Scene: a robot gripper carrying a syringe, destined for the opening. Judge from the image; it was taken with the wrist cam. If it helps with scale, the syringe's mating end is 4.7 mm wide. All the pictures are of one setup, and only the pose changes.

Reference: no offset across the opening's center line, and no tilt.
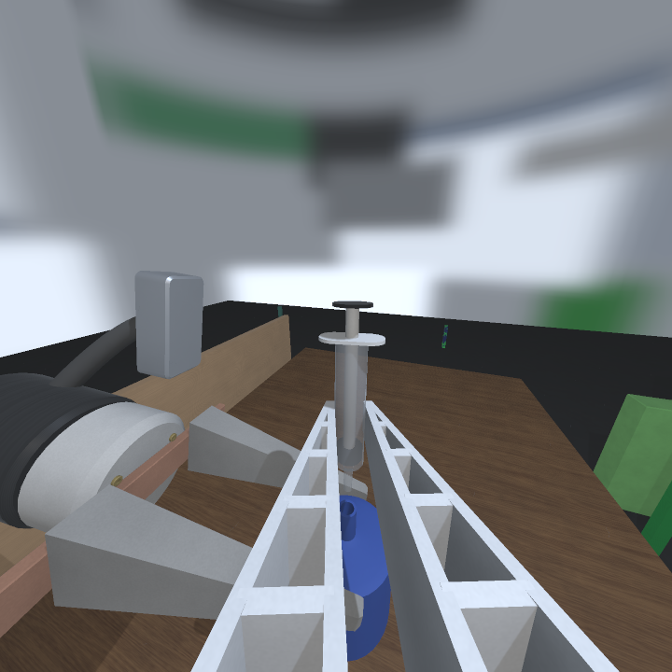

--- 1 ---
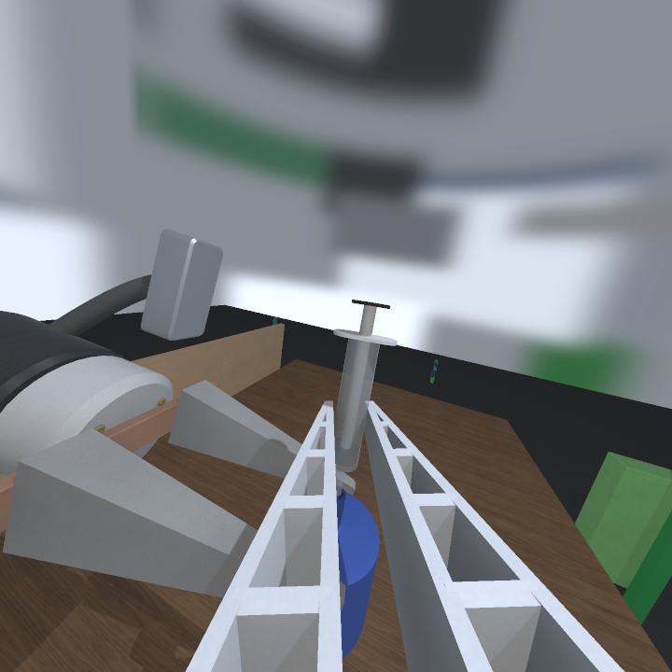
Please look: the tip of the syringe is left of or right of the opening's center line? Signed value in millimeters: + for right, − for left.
0.3

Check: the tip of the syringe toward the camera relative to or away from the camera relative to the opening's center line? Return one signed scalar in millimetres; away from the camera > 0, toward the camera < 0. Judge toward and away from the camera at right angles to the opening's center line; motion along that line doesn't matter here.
-0.2

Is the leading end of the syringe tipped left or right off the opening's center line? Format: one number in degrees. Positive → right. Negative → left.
0

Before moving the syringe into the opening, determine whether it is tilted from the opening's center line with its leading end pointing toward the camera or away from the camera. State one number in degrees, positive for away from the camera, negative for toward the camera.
0

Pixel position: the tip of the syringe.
[336, 492]

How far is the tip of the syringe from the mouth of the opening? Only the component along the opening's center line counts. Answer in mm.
0.3 mm

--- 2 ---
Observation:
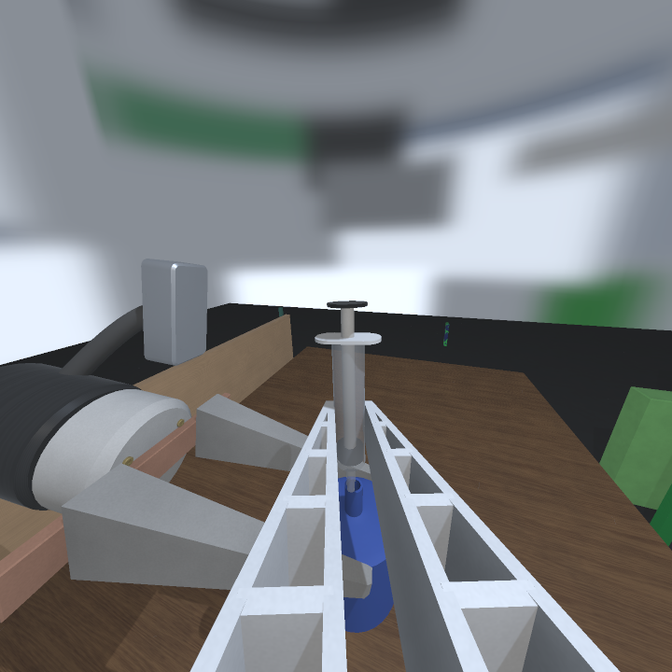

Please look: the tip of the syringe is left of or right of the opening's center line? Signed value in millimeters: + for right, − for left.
-1.4

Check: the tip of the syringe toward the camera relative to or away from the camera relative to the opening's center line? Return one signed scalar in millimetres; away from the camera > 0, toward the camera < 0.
-4.5

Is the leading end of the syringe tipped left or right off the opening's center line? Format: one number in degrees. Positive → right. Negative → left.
1

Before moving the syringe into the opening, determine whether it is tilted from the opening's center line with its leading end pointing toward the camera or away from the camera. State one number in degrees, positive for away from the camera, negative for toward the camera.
0

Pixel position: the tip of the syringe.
[350, 489]

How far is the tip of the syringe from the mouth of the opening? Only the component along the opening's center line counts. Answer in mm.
2.0 mm

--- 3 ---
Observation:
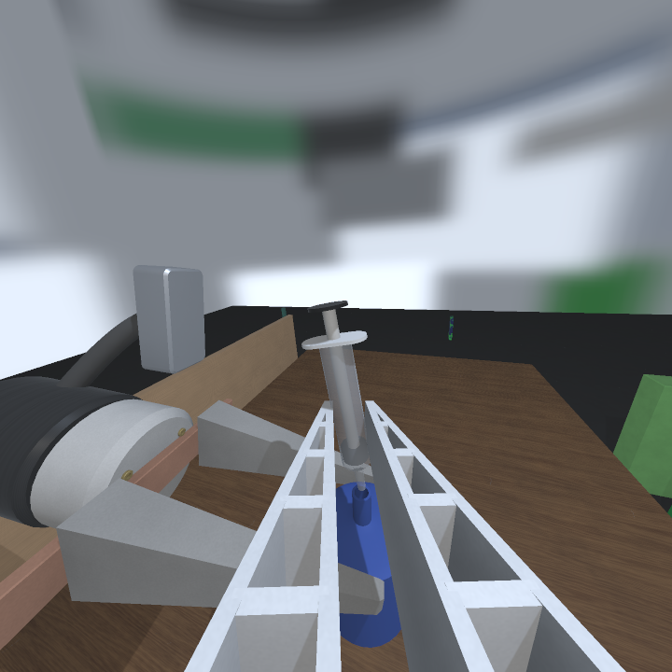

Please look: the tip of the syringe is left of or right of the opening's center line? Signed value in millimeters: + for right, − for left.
0.3

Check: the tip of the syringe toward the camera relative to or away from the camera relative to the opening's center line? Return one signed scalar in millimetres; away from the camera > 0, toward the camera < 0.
1.3

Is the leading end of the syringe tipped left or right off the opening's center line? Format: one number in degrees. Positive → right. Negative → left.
7

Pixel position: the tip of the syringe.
[361, 487]

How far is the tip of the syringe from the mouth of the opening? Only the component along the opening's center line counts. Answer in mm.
1.5 mm

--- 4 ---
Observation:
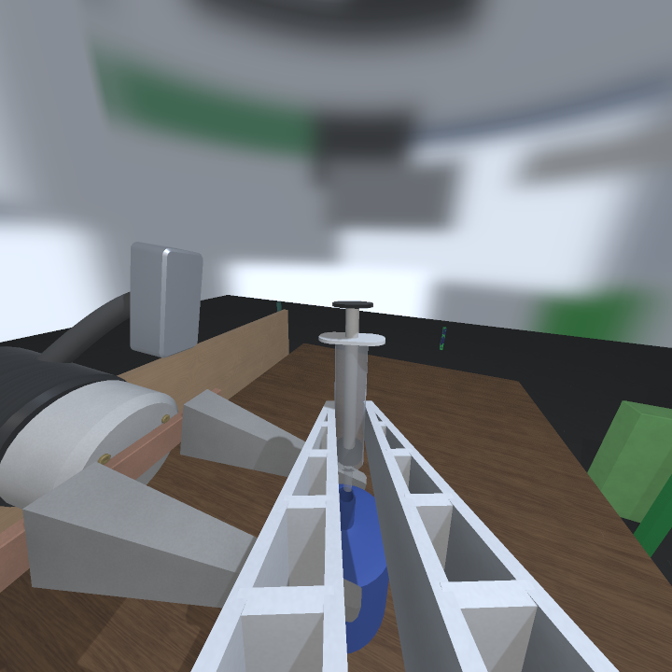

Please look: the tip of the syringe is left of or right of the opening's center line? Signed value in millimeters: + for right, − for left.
0.5

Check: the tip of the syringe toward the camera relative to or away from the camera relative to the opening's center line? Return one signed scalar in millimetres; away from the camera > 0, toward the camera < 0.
3.3

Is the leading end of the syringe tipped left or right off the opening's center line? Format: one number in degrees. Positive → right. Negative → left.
2

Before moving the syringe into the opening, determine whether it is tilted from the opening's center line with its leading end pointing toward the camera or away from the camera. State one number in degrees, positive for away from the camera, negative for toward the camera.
0

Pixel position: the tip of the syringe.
[347, 488]

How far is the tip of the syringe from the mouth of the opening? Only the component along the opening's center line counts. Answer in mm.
0.6 mm
